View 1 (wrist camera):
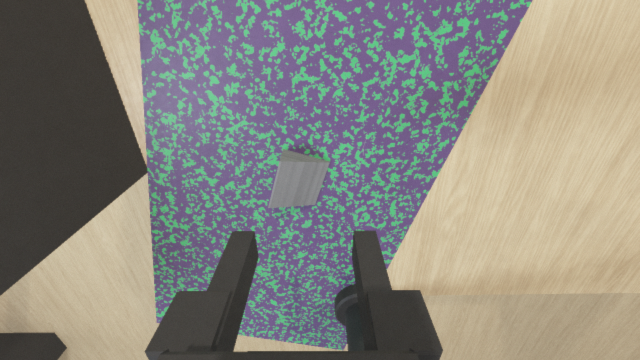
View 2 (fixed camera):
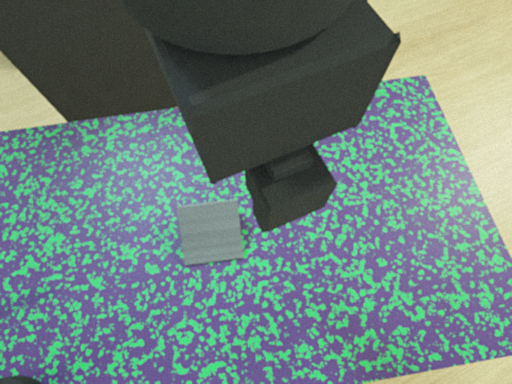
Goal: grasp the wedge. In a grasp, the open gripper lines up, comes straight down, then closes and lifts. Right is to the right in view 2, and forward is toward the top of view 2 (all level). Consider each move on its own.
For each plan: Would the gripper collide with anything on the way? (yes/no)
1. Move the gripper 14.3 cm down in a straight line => yes
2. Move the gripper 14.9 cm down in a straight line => yes
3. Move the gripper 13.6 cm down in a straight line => yes
